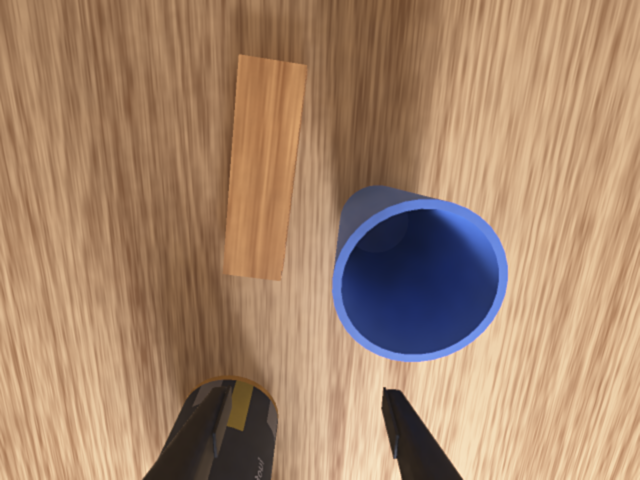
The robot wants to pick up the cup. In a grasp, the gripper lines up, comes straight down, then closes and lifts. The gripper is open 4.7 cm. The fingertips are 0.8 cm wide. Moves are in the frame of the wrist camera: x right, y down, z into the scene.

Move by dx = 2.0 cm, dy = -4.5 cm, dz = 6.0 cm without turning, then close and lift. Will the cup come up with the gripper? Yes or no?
Yes

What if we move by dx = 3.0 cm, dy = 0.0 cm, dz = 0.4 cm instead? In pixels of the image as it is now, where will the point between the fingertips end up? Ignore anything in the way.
(398, 391)

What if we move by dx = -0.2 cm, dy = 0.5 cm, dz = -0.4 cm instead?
(301, 418)

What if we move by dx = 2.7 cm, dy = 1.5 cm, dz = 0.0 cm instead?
(392, 443)

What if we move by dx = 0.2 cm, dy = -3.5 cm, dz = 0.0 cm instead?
(313, 283)
